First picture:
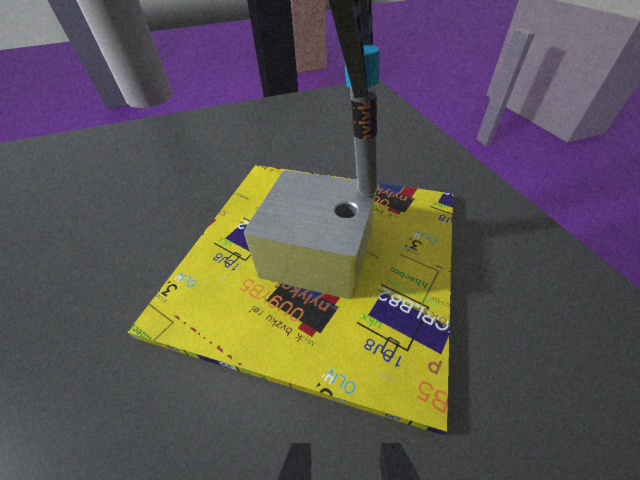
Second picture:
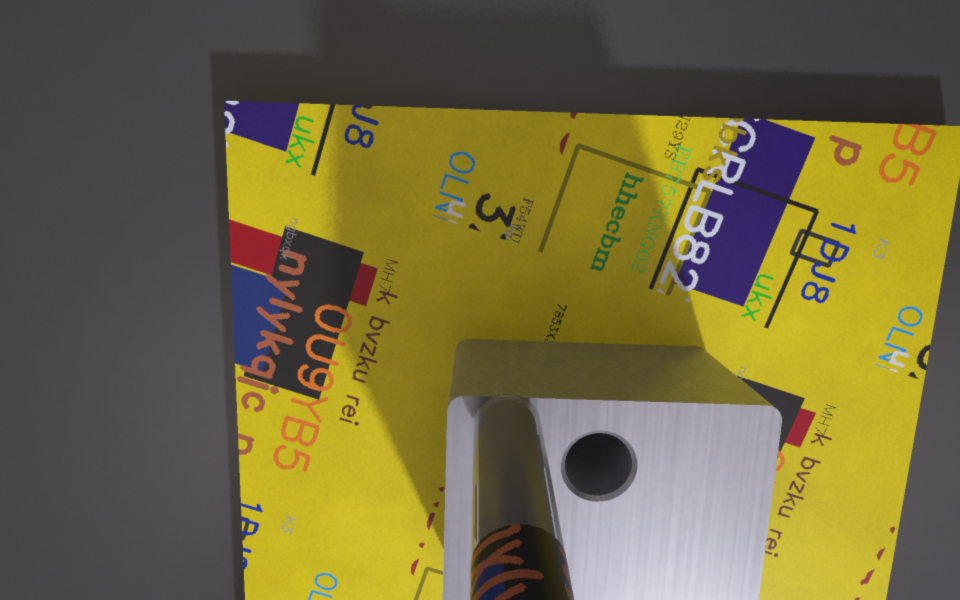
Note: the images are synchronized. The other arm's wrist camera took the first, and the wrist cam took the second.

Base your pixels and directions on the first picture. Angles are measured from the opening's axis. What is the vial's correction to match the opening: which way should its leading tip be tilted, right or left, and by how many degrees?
Left, 6 degrees
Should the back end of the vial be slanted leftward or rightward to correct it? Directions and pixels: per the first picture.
It should be slanted rightward.
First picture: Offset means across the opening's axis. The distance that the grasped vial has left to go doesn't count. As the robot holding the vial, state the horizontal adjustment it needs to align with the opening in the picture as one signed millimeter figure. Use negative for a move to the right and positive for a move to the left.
+13 mm
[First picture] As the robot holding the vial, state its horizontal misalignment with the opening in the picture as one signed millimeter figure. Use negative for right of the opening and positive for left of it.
-13 mm
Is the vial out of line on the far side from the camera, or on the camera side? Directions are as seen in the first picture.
On the far side from the camera, 17 mm.
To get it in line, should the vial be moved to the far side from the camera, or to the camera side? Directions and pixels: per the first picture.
To the camera side, 17 mm.
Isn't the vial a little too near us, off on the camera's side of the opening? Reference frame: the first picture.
No
